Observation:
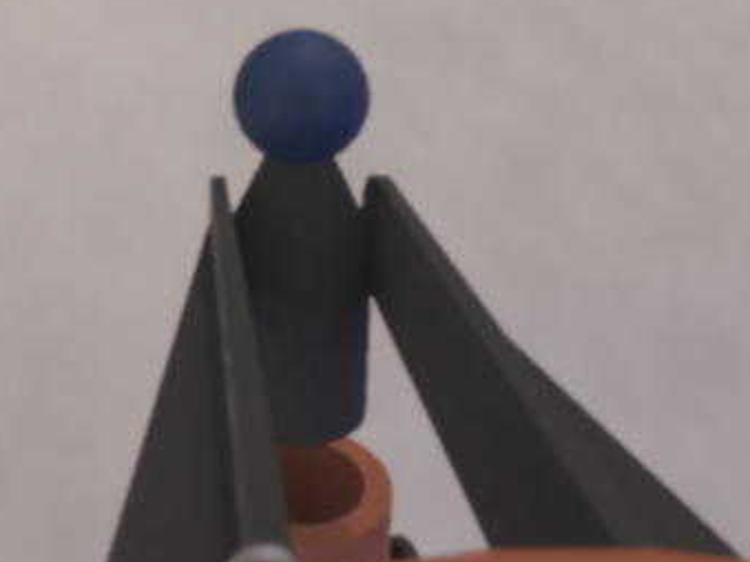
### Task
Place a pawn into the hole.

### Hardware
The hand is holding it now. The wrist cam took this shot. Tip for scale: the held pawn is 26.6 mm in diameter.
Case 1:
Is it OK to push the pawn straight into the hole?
Yes. It's lined up and straight, so slide it straight in.
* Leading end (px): [294, 406]
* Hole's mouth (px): [293, 477]
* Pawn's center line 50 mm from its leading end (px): [299, 153]
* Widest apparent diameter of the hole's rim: 142 px
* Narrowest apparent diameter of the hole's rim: 88 px
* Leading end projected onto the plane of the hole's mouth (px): [292, 477]
